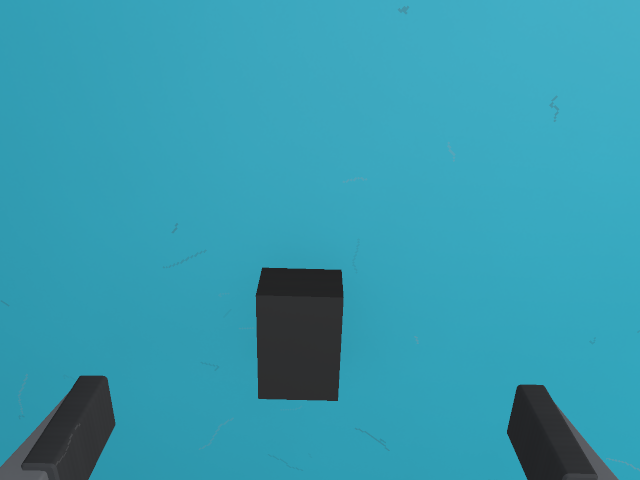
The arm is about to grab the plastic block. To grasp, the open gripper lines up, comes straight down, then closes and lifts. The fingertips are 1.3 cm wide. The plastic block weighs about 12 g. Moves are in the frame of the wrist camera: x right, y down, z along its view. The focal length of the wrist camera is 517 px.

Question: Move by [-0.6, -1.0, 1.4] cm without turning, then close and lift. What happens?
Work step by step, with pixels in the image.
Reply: Open fingertips: [109, 348] and [468, 356]
Their height above the table: 2.0 cm
Way in: clear.
Between the pads: nothing. They close 0.4 cm short of it.
Answer: The fingers miss it, and close on air.
